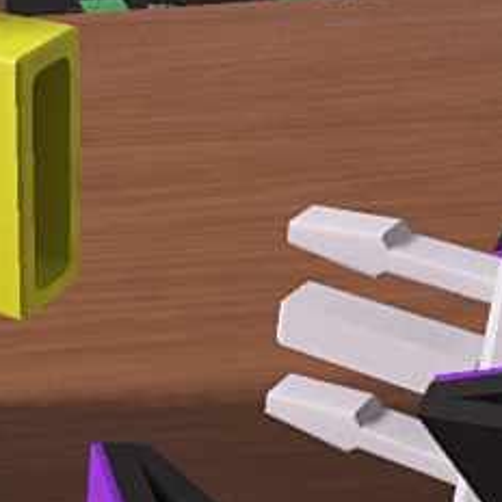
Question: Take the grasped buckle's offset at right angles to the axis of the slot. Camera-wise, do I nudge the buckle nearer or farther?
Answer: nearer
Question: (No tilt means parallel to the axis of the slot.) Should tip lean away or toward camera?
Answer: toward
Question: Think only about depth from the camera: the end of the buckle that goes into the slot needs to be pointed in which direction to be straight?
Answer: Toward the camera
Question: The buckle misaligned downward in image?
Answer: Yes
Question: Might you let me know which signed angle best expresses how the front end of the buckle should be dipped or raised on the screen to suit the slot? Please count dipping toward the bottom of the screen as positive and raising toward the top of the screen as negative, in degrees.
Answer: +2°
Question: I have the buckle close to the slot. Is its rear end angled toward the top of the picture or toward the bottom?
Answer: Bottom
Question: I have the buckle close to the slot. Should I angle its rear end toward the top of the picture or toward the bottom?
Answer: Top
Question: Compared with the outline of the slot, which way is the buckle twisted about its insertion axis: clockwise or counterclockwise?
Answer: It's twisted clockwise.
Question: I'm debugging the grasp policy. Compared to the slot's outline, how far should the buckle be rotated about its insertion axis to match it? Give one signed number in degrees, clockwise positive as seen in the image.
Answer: -4°
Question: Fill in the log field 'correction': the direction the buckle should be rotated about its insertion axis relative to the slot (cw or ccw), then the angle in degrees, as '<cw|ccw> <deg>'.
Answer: ccw 4
